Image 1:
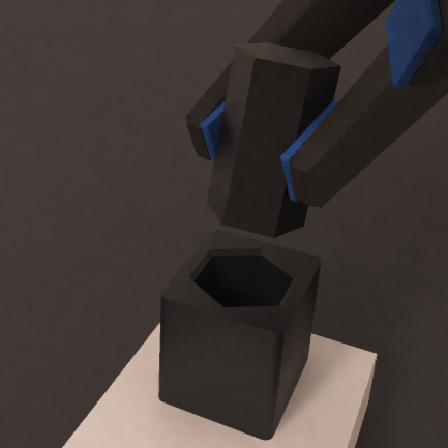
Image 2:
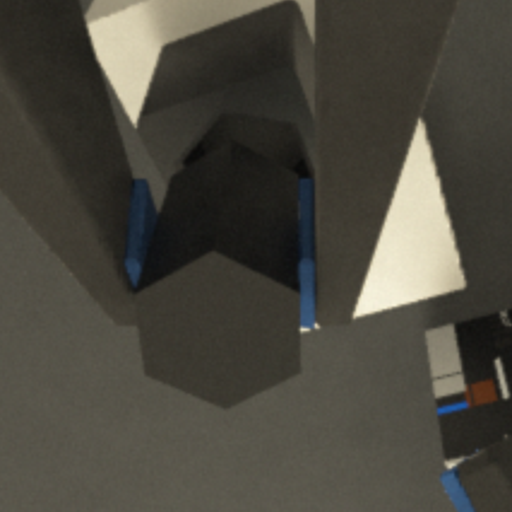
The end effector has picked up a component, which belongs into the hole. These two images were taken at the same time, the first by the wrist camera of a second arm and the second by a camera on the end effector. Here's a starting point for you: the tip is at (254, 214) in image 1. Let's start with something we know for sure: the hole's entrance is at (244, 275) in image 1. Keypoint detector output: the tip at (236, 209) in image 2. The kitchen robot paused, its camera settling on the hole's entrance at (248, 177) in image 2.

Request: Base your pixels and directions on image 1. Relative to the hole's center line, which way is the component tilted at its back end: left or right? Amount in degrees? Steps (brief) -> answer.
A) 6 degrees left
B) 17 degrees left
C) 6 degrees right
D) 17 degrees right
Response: Tip at (254, 214)
30 mm back along its center line: (287, 57)
If it were straight, that would be at (267, 60)
The difference has a component of 19.6 px right
At about 5.88 px/mm, that's 19.6 / 5.88 = 3.3 mm
Its back end leans asin(3.3 / 30) = 6° that way, so its tip points left
Final answer: C
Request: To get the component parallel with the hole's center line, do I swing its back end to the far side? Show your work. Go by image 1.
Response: If it were straight, the component would be seen about 60° from end-on
It's seen about 67° from end-on
Its back end leans 67 - 60 = 7° to the far side, so its tip points to the near side
Final answer: no
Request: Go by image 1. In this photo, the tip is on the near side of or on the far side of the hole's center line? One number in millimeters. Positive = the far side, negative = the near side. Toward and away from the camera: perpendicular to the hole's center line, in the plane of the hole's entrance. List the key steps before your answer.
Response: Image 1: tip at (254, 214), hole at (244, 275)
Image 2: tip at (236, 209), hole at (248, 177)
Let g be the gap along the axis, d the offset away from image 1's camera, and s the offset to the right in image 1
s ≈ 0.9 mm
In image 1 it looks 11.4 mm out along the axis: 0.82 g + 0.57 d = 11.4
In image 2 it looks 4.3 mm out along the axis: 0.51 g - 0.6 d - 0.62 s = 4.3
Solving: g = 12.3 mm, d = 2.3 mm
Final answer: 2.3
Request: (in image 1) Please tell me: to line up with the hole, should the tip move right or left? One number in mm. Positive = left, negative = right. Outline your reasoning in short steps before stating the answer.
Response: Tip at (254, 214), hole at (244, 275)
Gap along the axis ≈ 12.2 mm
Pushed straight in, it lands at (249, 269)
Its miss has a component of 4.8 px right
Scale that way ≈ 5.25 px/mm
Offset = 4.8 / 5.25 = 0.9 mm
Final answer: 0.9
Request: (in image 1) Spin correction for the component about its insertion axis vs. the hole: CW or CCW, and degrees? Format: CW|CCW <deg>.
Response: CCW 19
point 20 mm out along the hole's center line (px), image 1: (252, 182)
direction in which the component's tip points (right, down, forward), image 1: [-0.16, 0.94, 0.31]
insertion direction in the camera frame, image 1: [-0.03, 0.91, 0.40]
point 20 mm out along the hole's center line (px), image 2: (239, 260)
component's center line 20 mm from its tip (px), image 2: (226, 284)
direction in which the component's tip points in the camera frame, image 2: [-0.02, -0.58, 0.81]
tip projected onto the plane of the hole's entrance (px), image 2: (242, 161)
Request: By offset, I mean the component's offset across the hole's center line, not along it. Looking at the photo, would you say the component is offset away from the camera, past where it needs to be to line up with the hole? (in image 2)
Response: No
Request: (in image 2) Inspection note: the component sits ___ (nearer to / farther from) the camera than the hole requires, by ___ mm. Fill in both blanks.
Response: Nearer to, 2.3 mm
